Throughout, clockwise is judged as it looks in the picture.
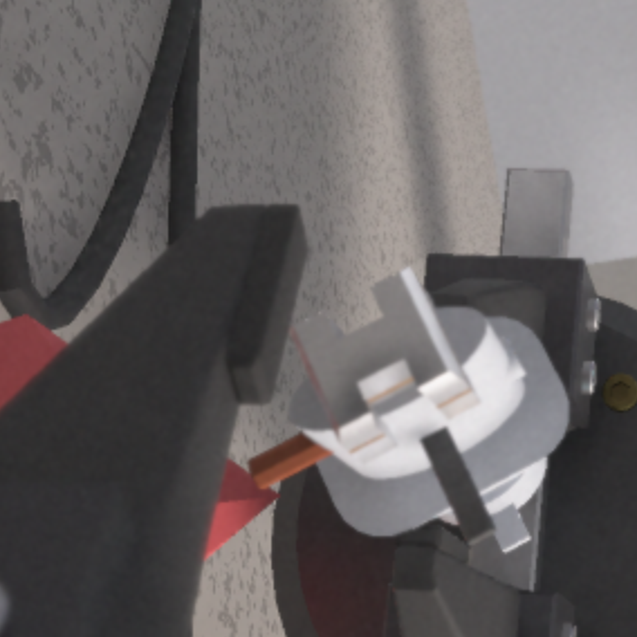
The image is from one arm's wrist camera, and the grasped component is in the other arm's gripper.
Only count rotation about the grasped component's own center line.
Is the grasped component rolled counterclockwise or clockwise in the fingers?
counterclockwise
